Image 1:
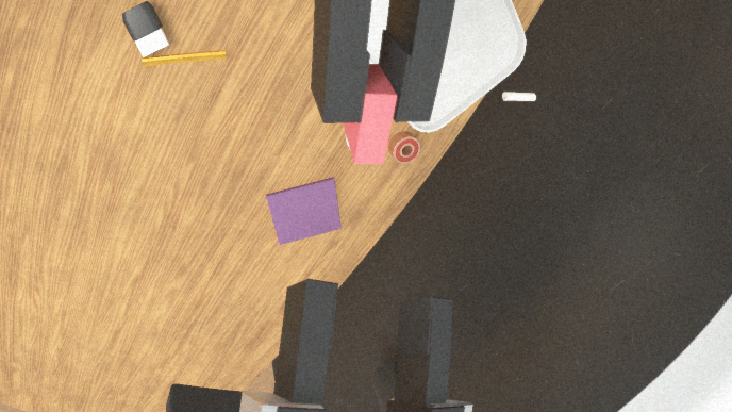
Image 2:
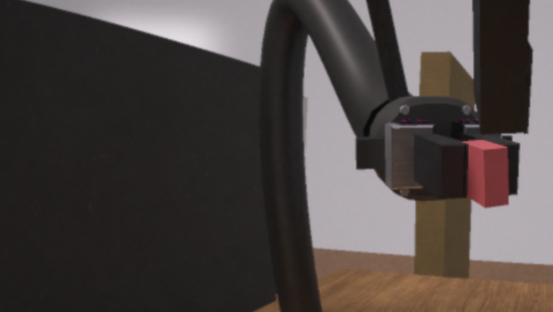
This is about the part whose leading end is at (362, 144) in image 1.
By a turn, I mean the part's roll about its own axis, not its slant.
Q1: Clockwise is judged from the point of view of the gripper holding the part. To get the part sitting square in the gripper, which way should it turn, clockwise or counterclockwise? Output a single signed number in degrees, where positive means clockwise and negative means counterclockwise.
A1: -4
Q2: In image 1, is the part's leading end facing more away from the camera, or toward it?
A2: Away
